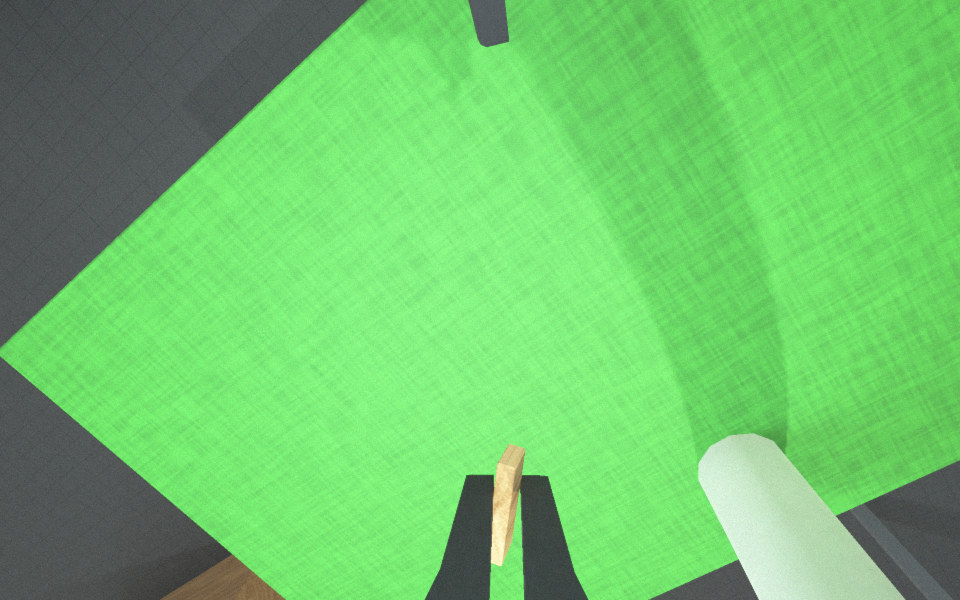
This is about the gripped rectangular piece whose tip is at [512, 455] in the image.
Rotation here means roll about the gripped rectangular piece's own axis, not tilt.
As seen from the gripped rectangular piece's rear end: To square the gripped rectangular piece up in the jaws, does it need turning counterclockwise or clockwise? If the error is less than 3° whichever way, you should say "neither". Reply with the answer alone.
clockwise
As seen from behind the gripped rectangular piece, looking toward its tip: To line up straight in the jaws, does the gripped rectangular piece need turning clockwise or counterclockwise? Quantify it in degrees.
clockwise, 18°
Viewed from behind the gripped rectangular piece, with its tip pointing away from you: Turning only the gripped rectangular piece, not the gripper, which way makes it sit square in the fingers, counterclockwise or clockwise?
clockwise
